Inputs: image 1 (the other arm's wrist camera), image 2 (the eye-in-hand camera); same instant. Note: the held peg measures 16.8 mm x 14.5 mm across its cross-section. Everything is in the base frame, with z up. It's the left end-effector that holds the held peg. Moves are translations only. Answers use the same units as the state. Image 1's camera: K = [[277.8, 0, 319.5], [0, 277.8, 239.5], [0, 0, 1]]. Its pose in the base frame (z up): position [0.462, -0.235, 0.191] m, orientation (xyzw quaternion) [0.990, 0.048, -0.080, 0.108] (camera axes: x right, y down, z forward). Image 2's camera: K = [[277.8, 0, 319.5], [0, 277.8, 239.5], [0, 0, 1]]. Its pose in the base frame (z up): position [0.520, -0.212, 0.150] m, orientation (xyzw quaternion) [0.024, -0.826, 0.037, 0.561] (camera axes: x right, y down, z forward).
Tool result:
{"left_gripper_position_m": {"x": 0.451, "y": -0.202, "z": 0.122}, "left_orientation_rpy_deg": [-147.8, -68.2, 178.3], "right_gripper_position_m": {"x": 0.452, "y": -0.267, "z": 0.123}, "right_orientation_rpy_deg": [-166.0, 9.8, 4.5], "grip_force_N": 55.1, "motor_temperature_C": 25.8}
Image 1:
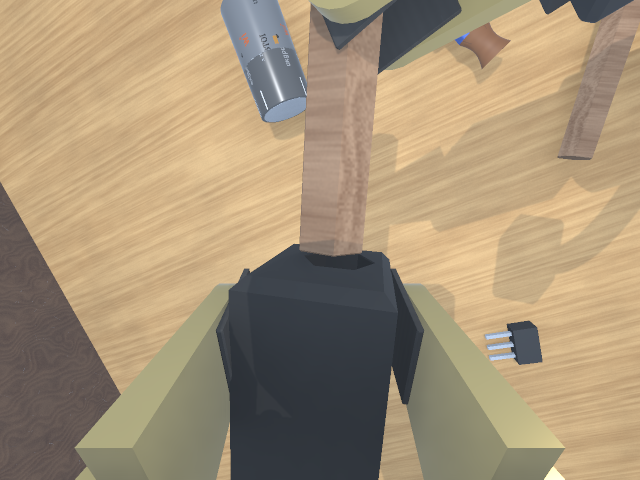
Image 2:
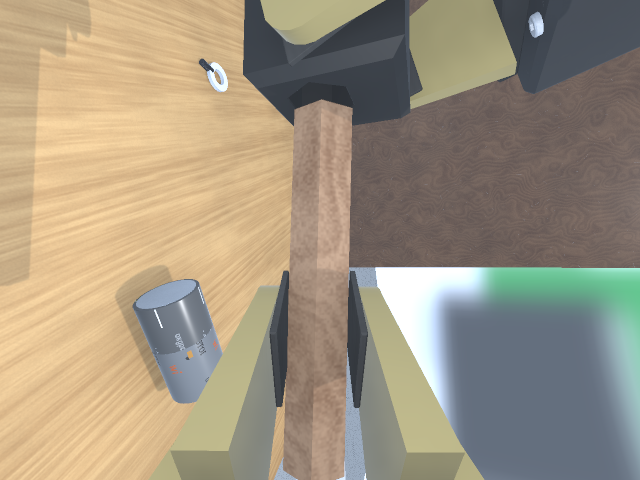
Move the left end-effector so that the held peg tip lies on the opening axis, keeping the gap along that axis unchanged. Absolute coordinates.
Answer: {"x": 0.454, "y": -0.202, "z": 0.122}
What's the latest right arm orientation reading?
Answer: [-166.0, 9.8, 4.5]
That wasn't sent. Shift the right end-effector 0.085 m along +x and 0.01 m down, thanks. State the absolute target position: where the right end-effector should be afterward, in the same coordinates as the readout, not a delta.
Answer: {"x": 0.537, "y": -0.267, "z": 0.113}
